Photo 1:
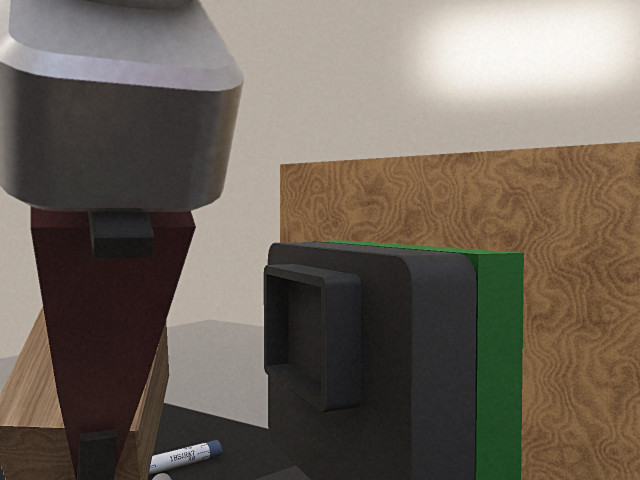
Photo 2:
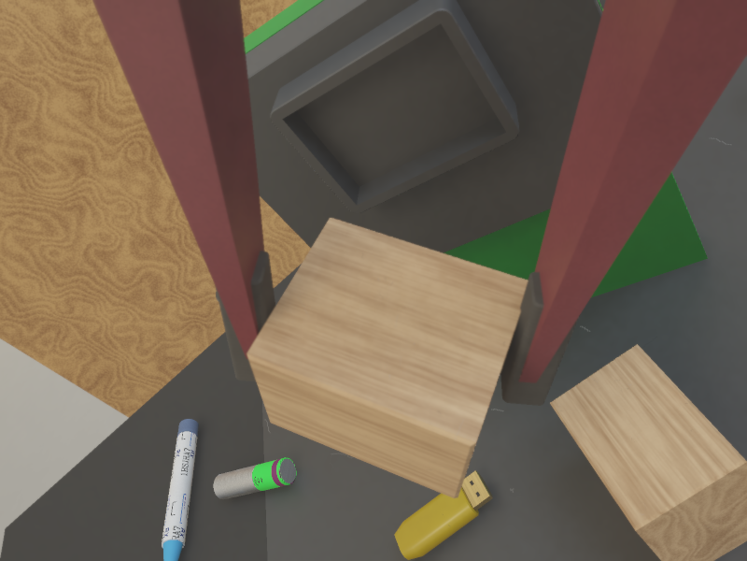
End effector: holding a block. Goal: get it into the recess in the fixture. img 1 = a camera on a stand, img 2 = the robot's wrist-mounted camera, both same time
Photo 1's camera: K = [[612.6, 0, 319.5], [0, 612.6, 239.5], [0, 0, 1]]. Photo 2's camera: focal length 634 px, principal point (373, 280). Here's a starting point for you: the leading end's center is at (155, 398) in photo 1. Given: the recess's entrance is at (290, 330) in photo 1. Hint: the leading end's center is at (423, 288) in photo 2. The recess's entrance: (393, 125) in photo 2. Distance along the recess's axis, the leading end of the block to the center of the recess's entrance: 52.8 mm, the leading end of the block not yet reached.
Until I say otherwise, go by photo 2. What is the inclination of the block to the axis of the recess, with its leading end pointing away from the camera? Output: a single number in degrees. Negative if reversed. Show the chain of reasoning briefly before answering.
If it were straight, the block would be seen about 47° from end-on
It's seen about 56° from end-on
Its back end leans 56 - 47 = 9° away from the camera, so its leading end points toward the camera
So: -9
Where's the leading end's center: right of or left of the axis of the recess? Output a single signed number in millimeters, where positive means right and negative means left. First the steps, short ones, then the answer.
Leading end at (423, 288), recess at (393, 125)
Gap along the axis ≈ 52.8 mm
Pushed straight in, it lands at (427, 172)
Its miss has a component of 37.6 px right
Scale that way ≈ 3.09 px/mm
Offset = 37.6 / 3.09 = 12.2 mm
So: 12.2
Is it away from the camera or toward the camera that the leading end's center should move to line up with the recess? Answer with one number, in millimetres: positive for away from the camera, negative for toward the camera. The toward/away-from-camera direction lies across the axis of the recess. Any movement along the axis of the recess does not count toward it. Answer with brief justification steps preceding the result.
Photo 2: leading end at (423, 288), recess at (393, 125)
Photo 1: leading end at (155, 398), recess at (290, 330)
Let g be the gap along the axis, d the offset away from photo 2's camera, and s the offset to the right in photo 2
s ≈ 12.2 mm
In photo 2 it looks 42.4 mm out along the axis: 0.54 g + 0.84 d - 0.05 s = 42.4
In photo 1 it looks 50.6 mm out along the axis: 0.93 g + 0.27 d - 0.25 s = 50.6
Solving: g = 52.6 mm, d = 17.4 mm
So: -17.4
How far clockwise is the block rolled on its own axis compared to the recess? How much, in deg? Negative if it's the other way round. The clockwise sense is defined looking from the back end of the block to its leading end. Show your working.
Across its leading end, its midline runs from (337, 259) to (515, 318)
Matched to the recess, that would run from (355, 295) to (506, 279)
So it's rolled about 36° clockwise
So: 36
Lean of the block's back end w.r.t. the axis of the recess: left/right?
Left
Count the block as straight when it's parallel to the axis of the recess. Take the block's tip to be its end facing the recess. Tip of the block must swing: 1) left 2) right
1
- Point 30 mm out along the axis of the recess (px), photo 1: (217, 336)
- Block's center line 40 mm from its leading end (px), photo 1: (42, 394)
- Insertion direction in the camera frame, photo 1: [0.91, -0.01, 0.42]
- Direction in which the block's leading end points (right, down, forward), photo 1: [0.99, 0.07, 0.09]
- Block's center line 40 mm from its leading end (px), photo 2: (366, 412)
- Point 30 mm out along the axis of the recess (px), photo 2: (387, 184)
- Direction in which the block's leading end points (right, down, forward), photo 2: [0.39, -0.75, 0.54]
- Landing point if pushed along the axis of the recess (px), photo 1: (290, 383)
